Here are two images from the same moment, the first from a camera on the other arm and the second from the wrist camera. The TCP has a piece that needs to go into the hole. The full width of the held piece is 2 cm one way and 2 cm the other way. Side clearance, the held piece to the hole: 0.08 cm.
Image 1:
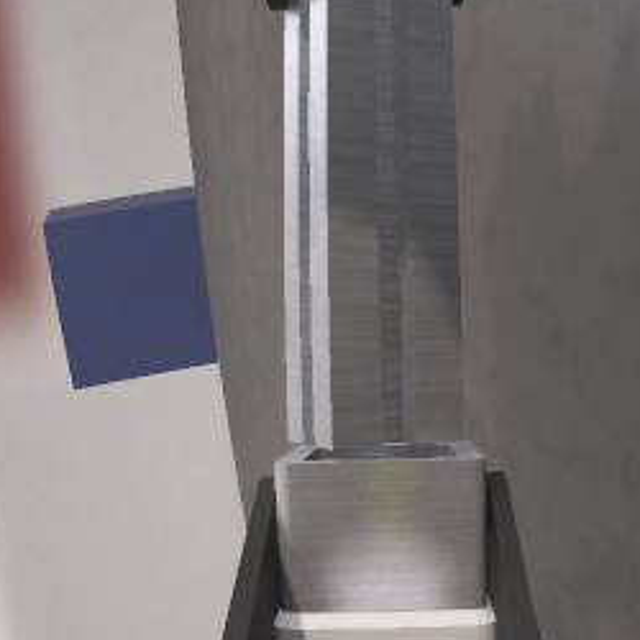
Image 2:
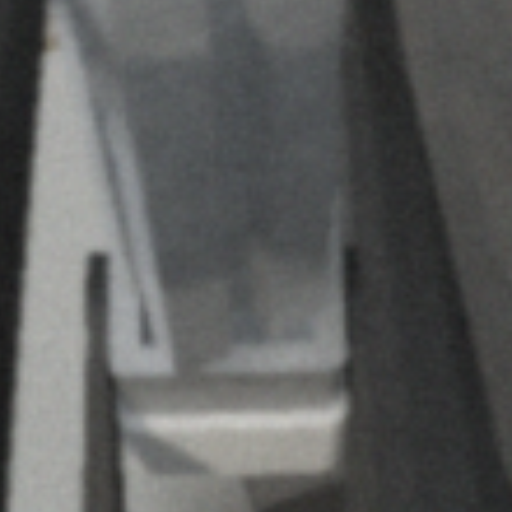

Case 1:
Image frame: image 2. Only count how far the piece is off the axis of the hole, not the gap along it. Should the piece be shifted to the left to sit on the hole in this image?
No
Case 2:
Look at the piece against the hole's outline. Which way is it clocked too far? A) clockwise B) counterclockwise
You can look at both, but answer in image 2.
B
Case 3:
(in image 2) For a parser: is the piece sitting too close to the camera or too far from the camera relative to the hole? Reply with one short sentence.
It is too close to the camera.
